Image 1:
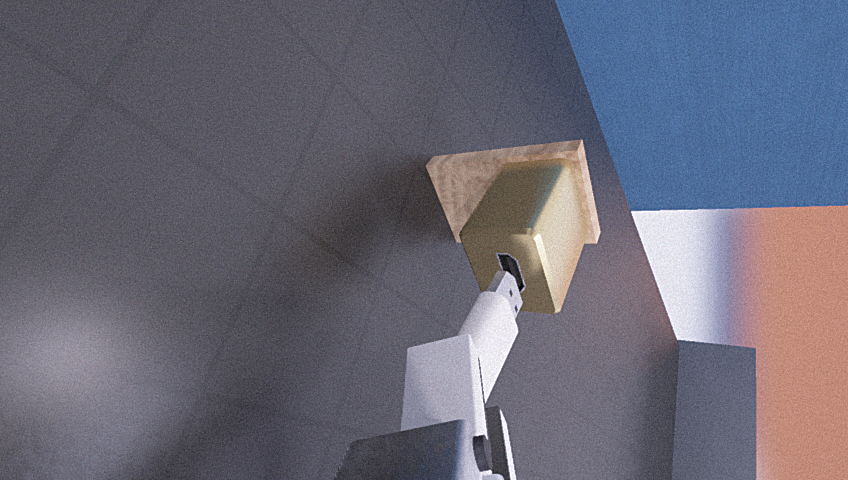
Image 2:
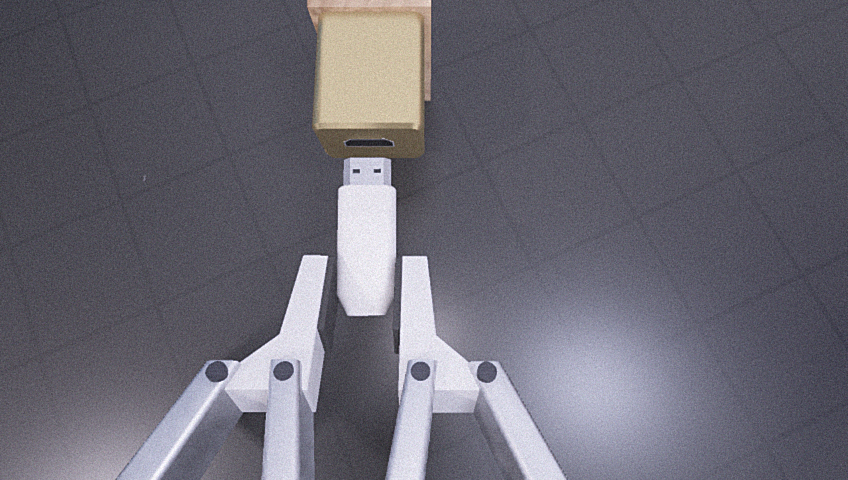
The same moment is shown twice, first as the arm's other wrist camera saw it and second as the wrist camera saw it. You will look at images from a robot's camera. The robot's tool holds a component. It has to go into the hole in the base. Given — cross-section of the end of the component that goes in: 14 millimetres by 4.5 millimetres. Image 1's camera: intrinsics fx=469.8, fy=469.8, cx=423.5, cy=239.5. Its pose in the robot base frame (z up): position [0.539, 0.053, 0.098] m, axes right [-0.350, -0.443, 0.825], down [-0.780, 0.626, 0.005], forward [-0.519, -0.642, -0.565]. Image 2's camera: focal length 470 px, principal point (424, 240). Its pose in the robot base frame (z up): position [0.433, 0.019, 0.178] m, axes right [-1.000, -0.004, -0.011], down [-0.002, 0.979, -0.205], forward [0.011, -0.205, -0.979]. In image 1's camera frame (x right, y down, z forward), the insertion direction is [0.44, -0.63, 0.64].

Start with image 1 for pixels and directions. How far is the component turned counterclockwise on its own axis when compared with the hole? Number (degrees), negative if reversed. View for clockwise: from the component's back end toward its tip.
-2
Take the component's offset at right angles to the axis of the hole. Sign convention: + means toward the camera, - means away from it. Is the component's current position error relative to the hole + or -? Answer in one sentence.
The error is +.
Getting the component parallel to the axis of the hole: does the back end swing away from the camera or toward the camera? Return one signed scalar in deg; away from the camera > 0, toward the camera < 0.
-2
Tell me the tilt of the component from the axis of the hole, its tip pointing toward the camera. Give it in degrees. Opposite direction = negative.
+2
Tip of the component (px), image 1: (511, 289)
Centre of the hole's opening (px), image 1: (512, 273)
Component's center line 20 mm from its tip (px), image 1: (483, 344)
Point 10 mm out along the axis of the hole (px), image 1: (500, 297)
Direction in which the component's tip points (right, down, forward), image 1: [0.47, -0.64, 0.61]
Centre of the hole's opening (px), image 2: (368, 142)
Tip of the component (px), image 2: (367, 159)
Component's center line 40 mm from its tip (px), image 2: (366, 293)
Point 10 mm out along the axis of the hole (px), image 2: (367, 173)
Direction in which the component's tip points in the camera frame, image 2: [-0.01, -0.99, 0.17]
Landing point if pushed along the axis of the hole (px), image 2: (368, 140)
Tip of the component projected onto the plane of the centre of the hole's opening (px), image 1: (518, 273)
